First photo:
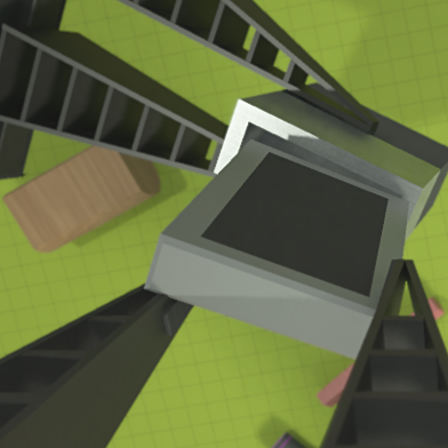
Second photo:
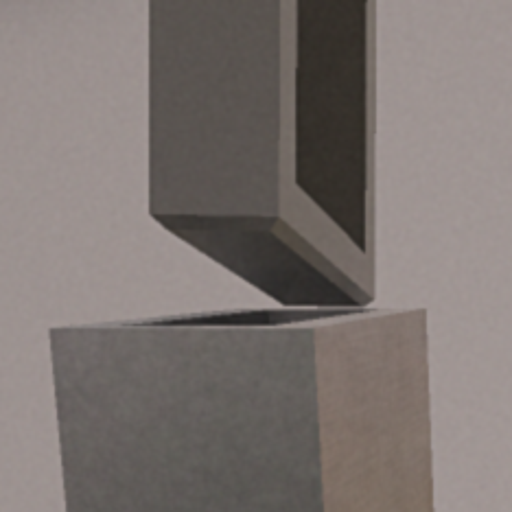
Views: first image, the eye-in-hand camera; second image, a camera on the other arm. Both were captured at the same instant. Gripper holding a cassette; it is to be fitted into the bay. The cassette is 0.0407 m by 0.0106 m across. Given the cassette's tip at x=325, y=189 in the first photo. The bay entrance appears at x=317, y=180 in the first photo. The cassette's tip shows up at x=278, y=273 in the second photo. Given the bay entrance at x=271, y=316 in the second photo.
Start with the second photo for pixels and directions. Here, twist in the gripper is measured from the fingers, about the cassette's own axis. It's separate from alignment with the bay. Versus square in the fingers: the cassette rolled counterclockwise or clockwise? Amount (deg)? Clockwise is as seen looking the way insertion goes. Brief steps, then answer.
Across its tip, its midline runs from x=233, y=273 to x=323, y=274
Square in the fingers, that would run from x=231, y=269 to x=323, y=278
So it's rolled about 24° clockwise
So: 24° clockwise

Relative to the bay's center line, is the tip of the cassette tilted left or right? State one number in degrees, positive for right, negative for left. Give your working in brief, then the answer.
Tip at x=278, y=273
20 mm back along its center line: x=279, y=63
If it were straight, that would be at x=265, y=54
The difference has a component of 13.7 px right
At about 10.99 px/mm, that's 13.7 / 10.99 = 1.2 mm
Its rear end leans asin(1.2 / 20) = 3° that way, so its tip points left
So: -3

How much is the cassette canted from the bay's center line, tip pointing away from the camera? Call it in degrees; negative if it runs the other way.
-10

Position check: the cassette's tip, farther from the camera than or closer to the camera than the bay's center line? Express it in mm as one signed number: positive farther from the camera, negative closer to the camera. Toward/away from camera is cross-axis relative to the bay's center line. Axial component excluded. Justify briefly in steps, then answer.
The second photo: tip at x=278, y=273, bay at x=271, y=316
The first photo: tip at x=325, y=189, bay at x=317, y=180
Let g be the gap along the axis, d the offset away from the second photo's camera, and s the offset to the right in the second photo
s ≈ 0.9 mm
In the second photo it looks 4.0 mm out along the axis: 1.0 g + 0.03 d = 4.0
In the first photo it looks -0.4 mm out along the axis: 0.37 g - 0.71 d + 0.6 s = -0.4
Solving: g = 3.9 mm, d = 3.4 mm
So: 3.4

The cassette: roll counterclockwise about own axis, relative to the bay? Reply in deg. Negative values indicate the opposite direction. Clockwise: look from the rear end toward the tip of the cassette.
1

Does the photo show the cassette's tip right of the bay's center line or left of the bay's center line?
right

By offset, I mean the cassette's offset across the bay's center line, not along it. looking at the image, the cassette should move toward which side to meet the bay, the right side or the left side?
the left side
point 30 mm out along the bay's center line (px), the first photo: x=273, y=206
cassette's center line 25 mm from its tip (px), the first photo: x=310, y=222
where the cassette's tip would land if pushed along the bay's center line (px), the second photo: x=280, y=314
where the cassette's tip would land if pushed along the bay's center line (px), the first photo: x=330, y=186

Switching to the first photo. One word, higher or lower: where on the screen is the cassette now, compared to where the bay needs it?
lower

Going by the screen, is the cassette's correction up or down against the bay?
The correction is up on the screen.
